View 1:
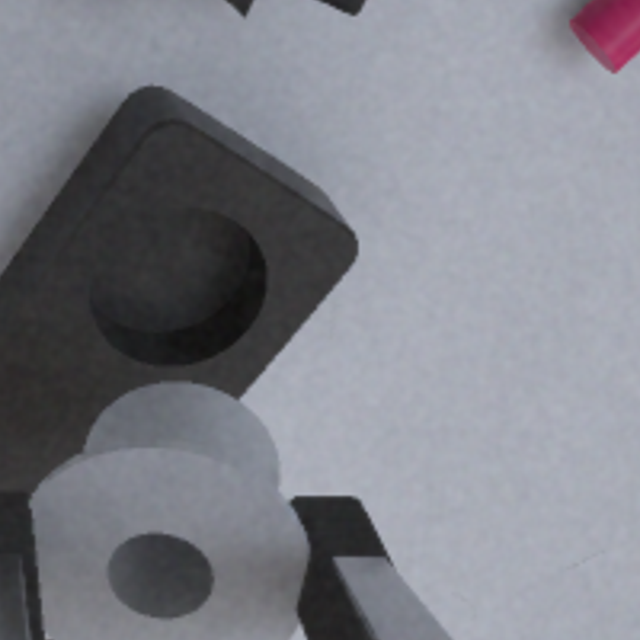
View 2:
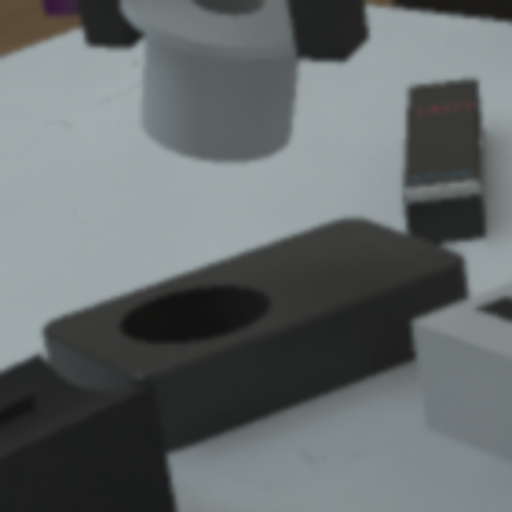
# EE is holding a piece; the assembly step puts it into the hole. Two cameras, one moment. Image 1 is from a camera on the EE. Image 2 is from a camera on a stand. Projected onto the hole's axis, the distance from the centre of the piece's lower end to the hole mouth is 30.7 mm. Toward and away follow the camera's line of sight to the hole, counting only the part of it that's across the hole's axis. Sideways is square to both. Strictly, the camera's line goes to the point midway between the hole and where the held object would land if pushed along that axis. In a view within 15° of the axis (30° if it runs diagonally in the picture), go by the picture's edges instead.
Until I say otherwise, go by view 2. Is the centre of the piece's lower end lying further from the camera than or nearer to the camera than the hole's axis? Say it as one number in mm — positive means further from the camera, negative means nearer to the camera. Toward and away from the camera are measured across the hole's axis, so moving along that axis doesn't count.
5.4
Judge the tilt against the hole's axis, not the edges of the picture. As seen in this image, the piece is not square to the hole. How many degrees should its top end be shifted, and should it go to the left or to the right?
13 degrees, to the left
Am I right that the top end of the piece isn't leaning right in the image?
No
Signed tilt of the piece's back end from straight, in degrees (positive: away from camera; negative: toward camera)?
-13°
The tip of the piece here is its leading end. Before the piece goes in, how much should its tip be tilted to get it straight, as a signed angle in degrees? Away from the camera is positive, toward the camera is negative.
-13°
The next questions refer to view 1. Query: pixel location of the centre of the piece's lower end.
(181, 469)
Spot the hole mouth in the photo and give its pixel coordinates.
(179, 290)
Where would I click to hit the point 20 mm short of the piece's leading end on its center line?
(163, 561)
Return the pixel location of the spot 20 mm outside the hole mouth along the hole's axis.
(210, 363)
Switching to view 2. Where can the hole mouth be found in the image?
(195, 314)
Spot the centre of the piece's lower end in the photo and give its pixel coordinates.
(216, 124)
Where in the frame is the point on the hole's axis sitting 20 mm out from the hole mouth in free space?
(175, 204)
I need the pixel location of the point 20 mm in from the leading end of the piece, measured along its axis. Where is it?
(225, 15)
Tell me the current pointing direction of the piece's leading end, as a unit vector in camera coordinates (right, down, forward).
[-0.13, 0.73, 0.67]
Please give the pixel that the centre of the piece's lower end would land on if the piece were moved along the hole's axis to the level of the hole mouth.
(245, 294)
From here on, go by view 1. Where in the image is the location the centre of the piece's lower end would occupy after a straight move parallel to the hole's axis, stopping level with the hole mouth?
(140, 345)
